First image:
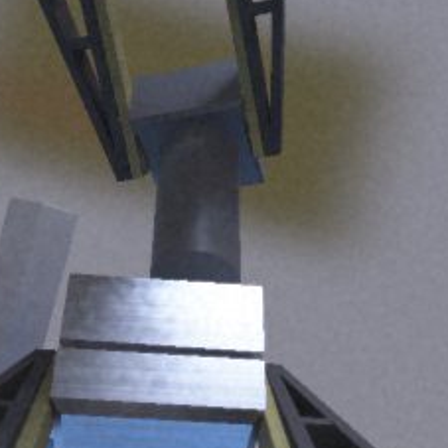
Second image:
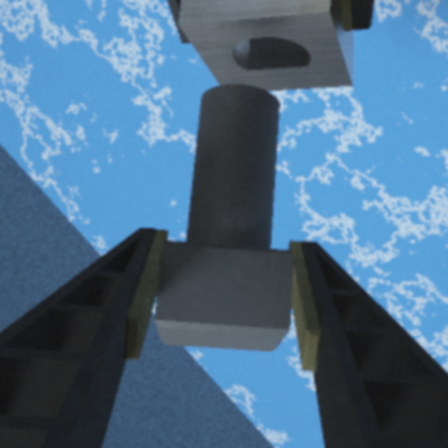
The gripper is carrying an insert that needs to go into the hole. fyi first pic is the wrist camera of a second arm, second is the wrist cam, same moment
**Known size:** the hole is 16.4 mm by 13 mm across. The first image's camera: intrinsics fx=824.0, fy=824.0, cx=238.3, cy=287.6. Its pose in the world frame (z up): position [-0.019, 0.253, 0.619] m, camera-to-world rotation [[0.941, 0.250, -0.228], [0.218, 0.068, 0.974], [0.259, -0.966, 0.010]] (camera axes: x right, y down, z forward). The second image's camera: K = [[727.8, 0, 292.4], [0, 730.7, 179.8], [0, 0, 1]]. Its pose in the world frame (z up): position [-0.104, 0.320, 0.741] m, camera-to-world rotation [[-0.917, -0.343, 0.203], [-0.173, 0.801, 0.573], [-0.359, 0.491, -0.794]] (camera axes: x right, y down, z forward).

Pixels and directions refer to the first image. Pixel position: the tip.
(195, 280)

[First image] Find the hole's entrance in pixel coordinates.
(161, 336)

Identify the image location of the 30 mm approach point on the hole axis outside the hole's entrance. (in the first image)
(169, 211)

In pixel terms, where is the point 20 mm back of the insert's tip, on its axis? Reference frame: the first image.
(197, 200)

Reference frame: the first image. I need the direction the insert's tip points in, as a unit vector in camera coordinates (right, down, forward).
[0.01, 0.78, -0.62]

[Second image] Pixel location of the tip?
(240, 103)

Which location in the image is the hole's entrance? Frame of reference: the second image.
(271, 57)

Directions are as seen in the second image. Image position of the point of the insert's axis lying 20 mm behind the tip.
(232, 196)

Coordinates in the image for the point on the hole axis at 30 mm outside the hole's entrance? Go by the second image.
(262, 194)

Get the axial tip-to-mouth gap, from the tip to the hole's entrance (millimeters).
11

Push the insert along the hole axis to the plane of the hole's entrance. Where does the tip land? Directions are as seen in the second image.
(244, 54)

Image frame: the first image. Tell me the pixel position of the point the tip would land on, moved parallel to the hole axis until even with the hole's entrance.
(193, 331)

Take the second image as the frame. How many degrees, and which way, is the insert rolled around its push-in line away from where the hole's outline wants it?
20° clockwise.

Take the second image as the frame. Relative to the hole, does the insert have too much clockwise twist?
Yes.

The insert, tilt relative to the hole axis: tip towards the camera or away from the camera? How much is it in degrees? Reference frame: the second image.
1 deg away

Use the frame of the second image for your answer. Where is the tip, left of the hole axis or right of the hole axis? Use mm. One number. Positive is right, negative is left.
-6

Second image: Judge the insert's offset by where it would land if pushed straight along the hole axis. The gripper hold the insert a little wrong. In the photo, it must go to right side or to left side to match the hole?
Right side

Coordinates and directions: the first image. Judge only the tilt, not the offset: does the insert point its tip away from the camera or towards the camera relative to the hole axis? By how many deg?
1 deg away

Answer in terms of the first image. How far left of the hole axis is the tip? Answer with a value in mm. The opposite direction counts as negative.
-5

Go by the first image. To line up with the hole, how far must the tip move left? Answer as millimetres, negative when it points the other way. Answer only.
5
